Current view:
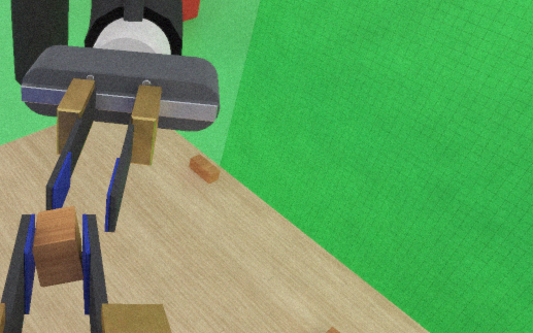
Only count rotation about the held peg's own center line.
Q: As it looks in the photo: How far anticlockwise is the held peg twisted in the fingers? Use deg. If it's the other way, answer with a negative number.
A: 11
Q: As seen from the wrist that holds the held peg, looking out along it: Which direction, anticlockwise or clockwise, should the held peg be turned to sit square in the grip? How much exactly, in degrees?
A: 11° clockwise
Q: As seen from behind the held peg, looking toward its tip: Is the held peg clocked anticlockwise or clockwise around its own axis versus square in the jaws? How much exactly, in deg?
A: 11° anticlockwise
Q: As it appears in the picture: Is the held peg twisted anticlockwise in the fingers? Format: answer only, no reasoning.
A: Yes
